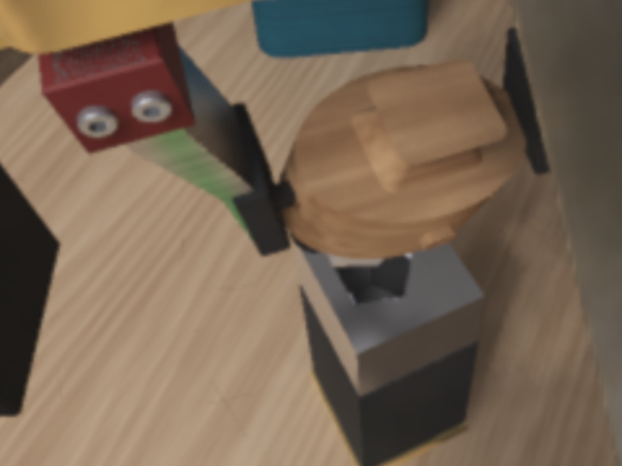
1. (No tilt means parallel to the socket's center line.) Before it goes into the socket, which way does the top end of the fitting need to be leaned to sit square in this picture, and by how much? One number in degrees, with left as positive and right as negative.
16°
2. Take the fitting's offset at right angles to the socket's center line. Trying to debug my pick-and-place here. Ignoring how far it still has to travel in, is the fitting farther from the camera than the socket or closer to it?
Closer
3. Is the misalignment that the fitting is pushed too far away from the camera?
No
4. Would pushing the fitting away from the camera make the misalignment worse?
No
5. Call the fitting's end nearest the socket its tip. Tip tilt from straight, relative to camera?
14° away from the camera.
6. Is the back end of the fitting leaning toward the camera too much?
Yes
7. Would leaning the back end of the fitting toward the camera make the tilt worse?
Yes
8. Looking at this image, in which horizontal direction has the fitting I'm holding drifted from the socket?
To the left.
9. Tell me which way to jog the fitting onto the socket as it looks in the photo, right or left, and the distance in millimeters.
Right, 7.6 millimeters
